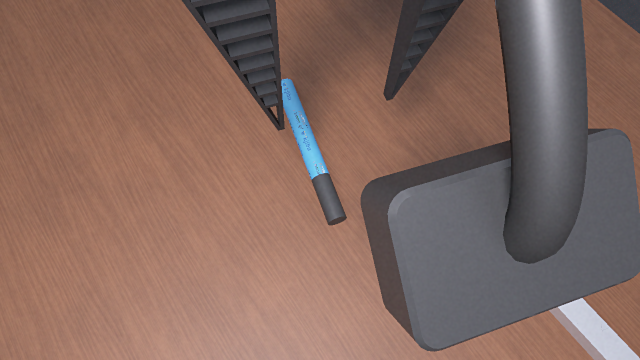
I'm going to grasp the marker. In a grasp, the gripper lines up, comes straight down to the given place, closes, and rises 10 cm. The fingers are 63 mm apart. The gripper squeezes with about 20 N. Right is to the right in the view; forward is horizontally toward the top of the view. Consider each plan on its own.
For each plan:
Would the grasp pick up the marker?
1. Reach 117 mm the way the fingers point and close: Yes
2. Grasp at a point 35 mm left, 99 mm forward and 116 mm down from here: Yes
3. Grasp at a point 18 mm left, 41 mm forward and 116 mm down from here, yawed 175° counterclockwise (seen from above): Yes
